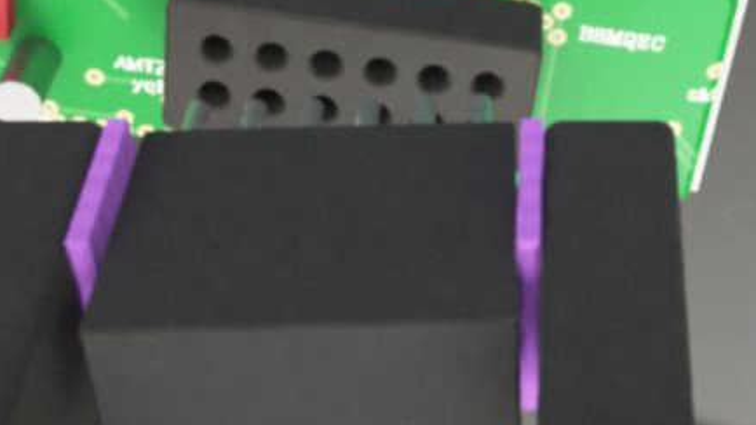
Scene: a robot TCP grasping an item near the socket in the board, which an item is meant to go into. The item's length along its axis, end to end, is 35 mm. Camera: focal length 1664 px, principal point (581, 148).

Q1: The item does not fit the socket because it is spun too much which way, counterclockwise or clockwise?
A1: counterclockwise
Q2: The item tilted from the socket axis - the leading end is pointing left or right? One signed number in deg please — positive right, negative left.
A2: -1
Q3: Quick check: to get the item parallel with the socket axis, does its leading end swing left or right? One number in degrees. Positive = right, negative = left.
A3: 1
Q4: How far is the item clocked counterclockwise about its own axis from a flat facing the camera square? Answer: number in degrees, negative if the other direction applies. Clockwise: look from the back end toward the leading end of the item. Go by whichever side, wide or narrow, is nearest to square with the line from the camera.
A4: 11
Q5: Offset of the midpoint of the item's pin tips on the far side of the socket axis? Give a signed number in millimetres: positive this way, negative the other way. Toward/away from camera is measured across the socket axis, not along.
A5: -0.1
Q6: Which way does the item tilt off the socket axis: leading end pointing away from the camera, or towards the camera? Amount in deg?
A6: away, 2°
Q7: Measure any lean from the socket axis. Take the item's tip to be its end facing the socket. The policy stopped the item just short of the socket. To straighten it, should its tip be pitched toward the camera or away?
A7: Its tip should be pitched toward the camera.
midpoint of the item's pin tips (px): (343, 130)
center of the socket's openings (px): (350, 90)
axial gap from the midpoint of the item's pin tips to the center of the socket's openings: 6.8 mm
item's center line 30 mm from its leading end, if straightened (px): (303, 350)
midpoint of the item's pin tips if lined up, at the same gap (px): (343, 131)
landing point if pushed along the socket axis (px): (350, 90)
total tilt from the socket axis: 2°
